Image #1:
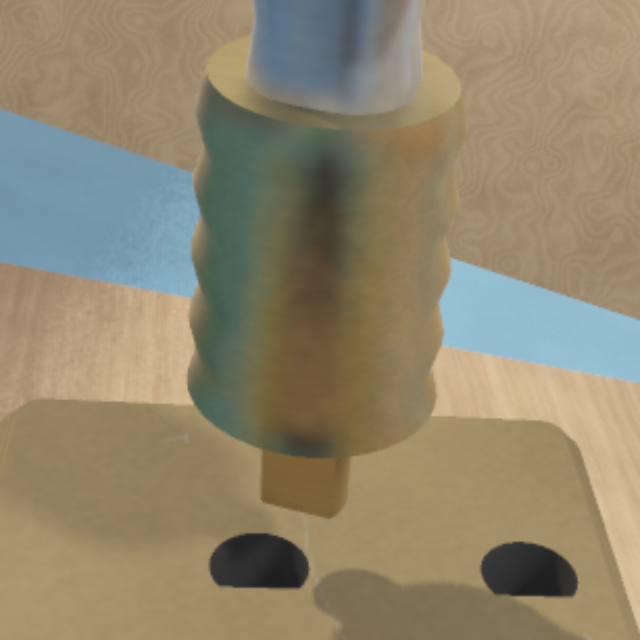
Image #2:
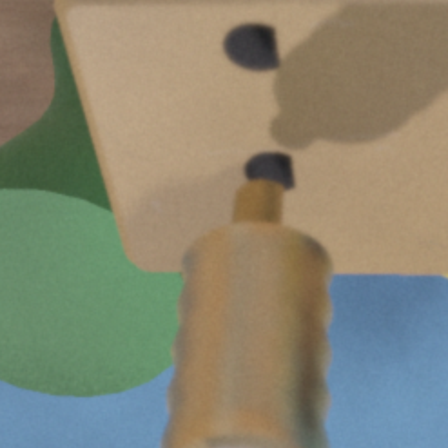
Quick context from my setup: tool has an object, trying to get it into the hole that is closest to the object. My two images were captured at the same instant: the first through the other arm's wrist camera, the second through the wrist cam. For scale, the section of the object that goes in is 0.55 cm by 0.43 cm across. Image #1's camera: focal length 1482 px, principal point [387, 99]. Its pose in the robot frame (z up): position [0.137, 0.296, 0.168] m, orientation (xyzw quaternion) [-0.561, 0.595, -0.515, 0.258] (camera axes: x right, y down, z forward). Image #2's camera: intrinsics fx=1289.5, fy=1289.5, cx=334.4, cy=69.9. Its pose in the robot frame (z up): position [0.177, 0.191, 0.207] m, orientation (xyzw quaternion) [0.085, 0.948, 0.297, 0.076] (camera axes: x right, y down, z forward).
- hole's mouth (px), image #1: [259, 566]
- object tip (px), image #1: [303, 495]
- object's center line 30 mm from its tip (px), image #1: [336, 46]
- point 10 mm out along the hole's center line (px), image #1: [271, 432]
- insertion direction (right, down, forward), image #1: [-0.11, 0.92, 0.39]
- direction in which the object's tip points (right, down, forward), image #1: [-0.08, 0.90, 0.43]
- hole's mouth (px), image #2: [274, 171]
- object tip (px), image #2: [262, 196]
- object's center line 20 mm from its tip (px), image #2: [249, 382]
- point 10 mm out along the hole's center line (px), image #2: [265, 252]
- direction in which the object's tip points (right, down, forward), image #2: [0.02, -0.72, 0.69]
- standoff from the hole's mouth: 5.2 mm
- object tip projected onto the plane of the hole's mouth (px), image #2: [267, 156]
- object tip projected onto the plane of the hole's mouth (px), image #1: [296, 562]
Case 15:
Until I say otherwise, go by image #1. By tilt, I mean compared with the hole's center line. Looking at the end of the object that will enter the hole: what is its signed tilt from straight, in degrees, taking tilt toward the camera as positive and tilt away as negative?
-2°
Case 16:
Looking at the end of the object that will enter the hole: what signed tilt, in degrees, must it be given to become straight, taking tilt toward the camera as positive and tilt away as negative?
2°
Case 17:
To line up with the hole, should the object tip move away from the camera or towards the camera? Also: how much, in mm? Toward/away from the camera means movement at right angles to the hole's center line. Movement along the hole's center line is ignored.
towards, 0.7 mm
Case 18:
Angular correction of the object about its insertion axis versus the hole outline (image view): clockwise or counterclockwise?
counterclockwise
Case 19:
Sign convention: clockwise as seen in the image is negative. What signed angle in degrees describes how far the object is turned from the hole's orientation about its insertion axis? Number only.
-19
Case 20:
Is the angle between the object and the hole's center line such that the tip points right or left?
right
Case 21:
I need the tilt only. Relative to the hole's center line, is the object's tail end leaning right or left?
left
